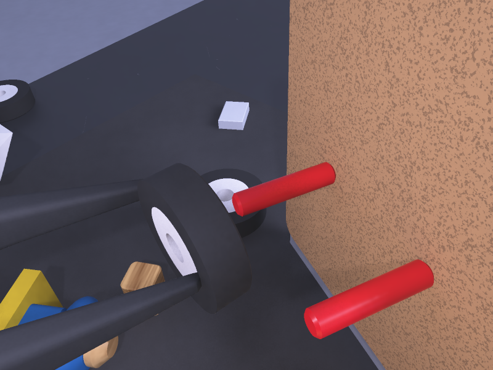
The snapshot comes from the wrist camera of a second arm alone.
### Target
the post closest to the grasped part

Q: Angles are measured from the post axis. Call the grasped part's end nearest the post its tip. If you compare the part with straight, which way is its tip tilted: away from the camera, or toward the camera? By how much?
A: Away from the camera, 8 degrees

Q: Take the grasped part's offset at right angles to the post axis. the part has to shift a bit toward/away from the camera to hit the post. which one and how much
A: away, 4.4 mm

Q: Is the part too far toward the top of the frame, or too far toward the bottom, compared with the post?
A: Too far toward the bottom

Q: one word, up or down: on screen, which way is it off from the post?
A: down

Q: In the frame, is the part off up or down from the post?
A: down

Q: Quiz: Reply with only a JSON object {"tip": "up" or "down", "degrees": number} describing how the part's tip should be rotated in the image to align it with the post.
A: {"tip": "down", "degrees": 10}
